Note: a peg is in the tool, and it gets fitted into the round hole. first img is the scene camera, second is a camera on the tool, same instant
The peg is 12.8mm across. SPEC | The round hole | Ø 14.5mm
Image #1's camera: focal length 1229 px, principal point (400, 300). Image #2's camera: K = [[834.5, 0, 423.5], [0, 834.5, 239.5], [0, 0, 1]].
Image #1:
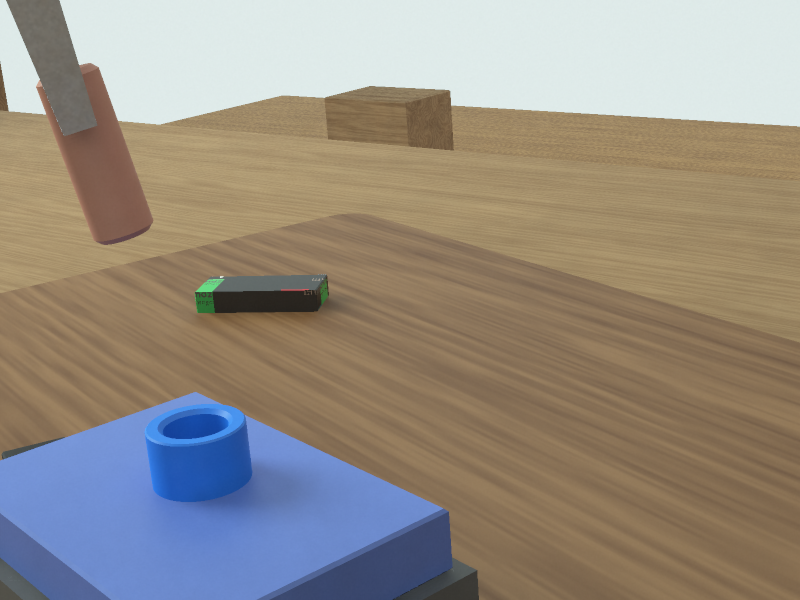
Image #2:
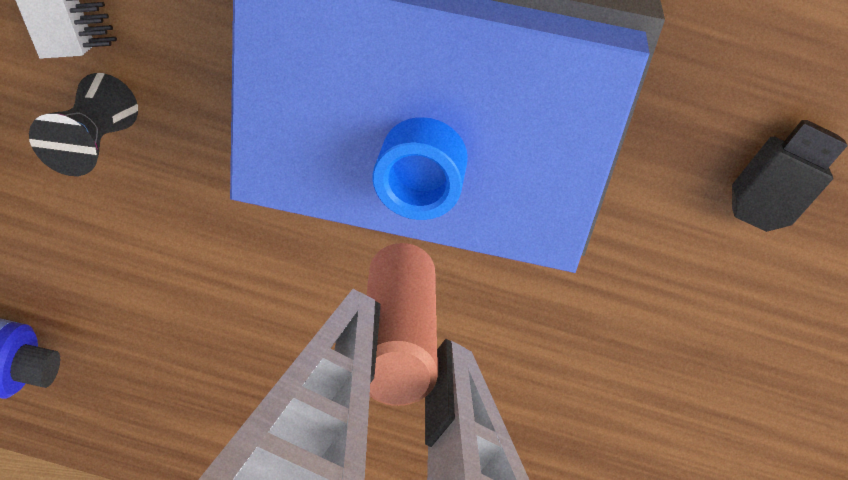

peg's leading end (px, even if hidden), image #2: (402, 269)
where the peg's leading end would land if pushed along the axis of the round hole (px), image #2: (433, 156)
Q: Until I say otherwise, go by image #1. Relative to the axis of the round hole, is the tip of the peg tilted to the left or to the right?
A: right
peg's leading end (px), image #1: (125, 235)
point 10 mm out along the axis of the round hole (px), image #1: (189, 381)
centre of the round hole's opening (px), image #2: (416, 183)
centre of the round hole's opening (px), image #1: (195, 423)
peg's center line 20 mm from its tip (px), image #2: (399, 326)
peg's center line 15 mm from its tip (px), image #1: (100, 166)
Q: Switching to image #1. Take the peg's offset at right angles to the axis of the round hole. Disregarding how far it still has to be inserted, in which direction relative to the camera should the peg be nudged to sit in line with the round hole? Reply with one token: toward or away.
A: away
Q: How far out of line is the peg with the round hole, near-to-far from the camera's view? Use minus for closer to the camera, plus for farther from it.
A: -1.4 mm
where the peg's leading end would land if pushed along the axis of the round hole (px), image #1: (154, 432)
